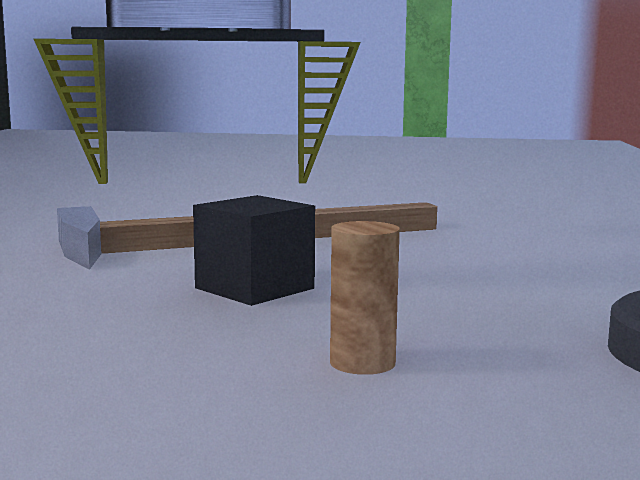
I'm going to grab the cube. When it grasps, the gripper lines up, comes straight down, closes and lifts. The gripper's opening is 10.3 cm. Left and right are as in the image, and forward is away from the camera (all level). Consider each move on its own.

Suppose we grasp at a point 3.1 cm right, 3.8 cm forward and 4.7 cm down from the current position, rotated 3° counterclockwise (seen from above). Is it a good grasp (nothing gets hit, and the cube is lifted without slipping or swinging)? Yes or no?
No

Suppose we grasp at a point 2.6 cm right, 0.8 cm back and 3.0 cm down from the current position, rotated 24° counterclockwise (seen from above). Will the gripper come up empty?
No.

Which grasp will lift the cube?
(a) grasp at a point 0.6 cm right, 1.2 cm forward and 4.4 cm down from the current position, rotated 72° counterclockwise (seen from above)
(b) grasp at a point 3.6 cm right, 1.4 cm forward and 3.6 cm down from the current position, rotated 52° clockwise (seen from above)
(b)

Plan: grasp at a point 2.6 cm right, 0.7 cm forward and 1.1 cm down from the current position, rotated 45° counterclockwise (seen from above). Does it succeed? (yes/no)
no

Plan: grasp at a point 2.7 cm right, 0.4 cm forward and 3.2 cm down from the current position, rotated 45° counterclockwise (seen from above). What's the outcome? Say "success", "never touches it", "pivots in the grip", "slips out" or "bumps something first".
success

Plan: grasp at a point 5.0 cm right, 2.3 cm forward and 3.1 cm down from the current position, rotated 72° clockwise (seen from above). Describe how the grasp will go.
It slips out as the fingers close.

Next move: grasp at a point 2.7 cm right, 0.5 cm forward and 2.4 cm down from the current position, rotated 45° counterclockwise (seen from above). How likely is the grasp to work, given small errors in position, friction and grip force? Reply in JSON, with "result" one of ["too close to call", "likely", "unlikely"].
{"result": "likely"}

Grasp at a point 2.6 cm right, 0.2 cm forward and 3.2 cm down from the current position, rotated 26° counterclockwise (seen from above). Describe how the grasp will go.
It's held firmly, and lifts cleanly.

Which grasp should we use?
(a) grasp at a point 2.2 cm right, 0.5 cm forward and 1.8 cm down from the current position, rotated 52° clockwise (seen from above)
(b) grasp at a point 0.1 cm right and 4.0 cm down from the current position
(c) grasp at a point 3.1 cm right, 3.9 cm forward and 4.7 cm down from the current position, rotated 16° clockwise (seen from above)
(a)

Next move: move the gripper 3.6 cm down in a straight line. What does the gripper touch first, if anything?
The cube
